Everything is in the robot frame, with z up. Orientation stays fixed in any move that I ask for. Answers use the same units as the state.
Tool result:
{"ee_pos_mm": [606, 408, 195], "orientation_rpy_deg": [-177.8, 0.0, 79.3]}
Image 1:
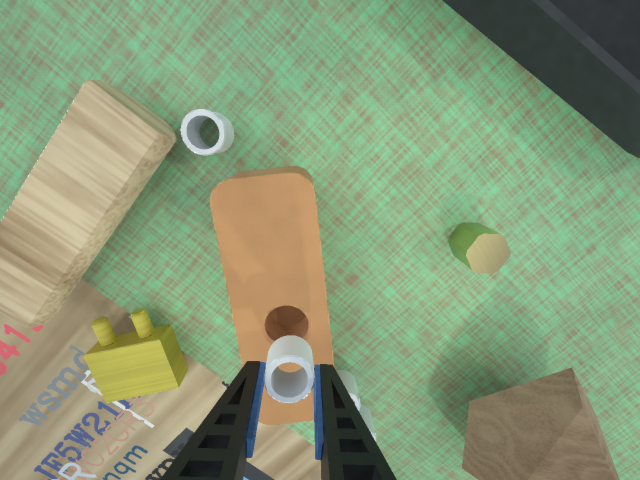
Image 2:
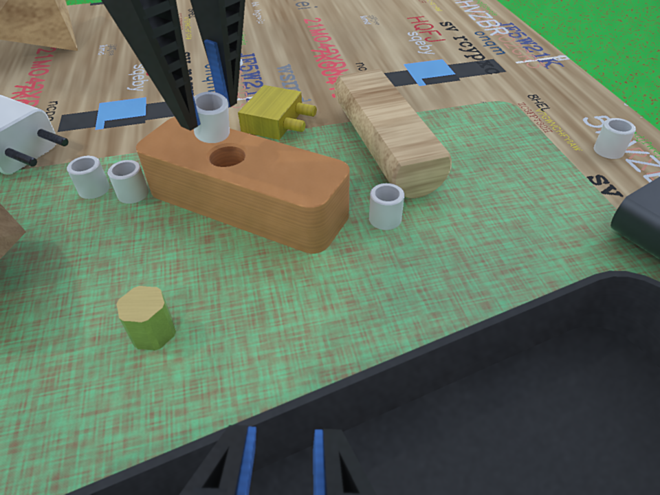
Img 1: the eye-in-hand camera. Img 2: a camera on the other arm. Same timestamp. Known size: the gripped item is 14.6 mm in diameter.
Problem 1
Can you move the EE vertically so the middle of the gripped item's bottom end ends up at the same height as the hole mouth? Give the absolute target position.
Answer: [606, 408, 184]
